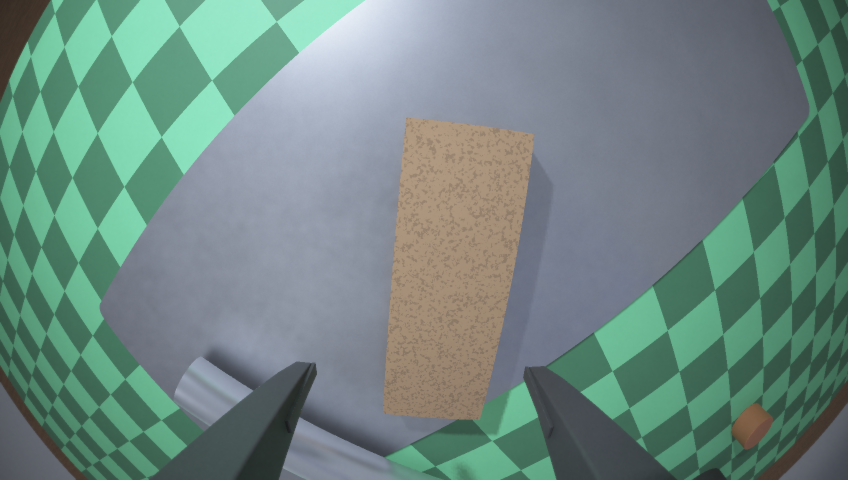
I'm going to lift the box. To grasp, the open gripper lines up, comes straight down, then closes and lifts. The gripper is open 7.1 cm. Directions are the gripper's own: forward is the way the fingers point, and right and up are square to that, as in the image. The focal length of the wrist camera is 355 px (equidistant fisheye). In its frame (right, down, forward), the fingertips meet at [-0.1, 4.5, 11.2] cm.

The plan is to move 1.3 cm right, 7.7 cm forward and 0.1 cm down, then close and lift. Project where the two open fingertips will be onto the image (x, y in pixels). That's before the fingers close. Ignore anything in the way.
[378, 287] and [510, 288]

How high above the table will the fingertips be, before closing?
1.2 cm

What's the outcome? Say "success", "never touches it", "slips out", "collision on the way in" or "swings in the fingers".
success

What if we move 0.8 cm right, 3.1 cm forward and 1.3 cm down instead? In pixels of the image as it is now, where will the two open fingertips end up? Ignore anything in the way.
[355, 352] and [519, 354]

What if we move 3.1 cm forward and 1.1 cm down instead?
[338, 348] and [503, 351]

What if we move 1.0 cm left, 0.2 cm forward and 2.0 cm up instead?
[281, 312] and [500, 319]

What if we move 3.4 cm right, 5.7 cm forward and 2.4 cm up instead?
[418, 254] and [566, 256]
